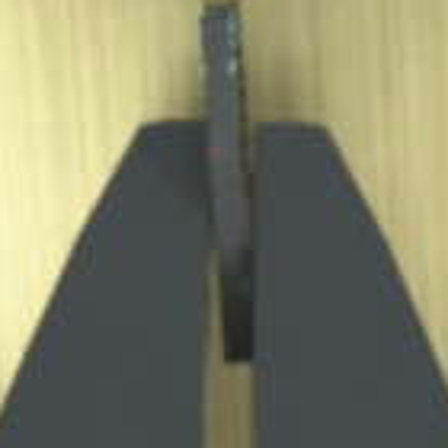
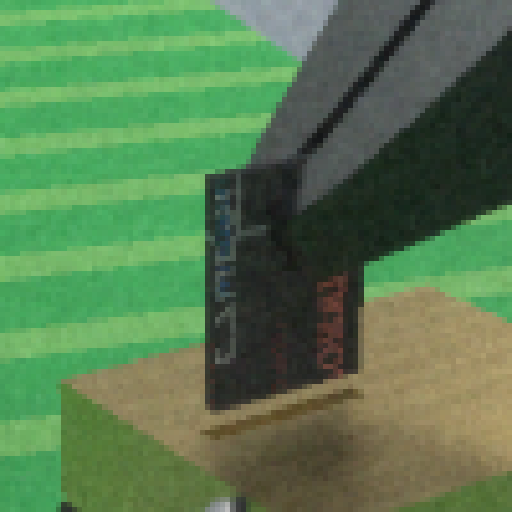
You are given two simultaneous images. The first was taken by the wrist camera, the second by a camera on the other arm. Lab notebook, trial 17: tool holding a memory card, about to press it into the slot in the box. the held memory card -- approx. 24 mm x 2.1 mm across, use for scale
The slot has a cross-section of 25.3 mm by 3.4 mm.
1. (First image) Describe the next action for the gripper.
It's lined up and straight, so slide it straight in.
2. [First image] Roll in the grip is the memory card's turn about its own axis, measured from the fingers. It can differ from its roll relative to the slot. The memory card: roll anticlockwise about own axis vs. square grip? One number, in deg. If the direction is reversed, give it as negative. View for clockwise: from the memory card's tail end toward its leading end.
5
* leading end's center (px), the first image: [231, 136]
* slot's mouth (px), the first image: [230, 132]
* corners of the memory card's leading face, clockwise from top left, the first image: [210, 6], [234, 4], [252, 265], [229, 267]
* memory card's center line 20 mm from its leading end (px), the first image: [228, 167]
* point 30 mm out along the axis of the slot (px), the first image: [224, 182]
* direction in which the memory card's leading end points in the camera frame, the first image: [0.00, -0.08, 1.00]
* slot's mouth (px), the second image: [285, 413]
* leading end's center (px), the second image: [284, 390]
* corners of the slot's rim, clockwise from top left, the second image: [198, 431], [352, 387], [367, 395], [214, 440]
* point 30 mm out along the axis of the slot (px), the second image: [288, 199]
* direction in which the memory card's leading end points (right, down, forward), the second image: [-0.02, 0.93, 0.36]
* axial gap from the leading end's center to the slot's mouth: 3 mm
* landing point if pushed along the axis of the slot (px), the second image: [284, 412]
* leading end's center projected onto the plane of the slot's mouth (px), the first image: [232, 132]
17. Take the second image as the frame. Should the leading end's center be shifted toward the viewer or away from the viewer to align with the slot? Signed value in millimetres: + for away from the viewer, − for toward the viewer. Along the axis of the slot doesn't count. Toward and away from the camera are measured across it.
0
